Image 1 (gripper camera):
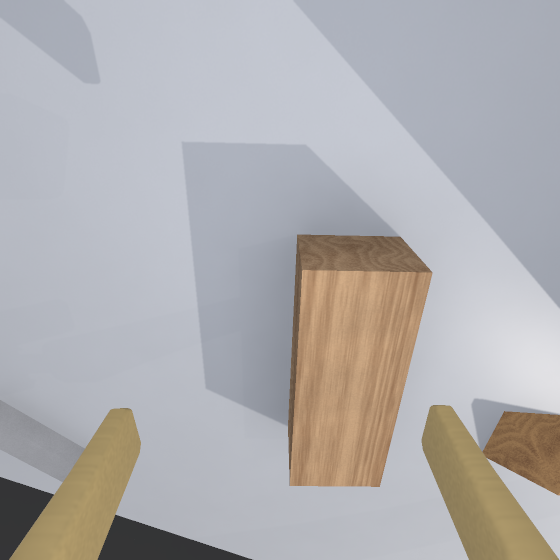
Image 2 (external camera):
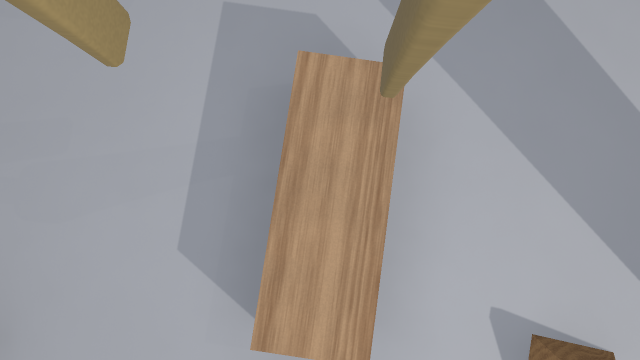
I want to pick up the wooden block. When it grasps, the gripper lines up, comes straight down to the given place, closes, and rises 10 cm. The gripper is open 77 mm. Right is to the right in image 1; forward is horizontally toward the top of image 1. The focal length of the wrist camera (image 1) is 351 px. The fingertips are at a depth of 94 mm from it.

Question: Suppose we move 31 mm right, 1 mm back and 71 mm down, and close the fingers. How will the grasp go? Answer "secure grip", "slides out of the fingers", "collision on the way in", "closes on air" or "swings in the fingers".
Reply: secure grip
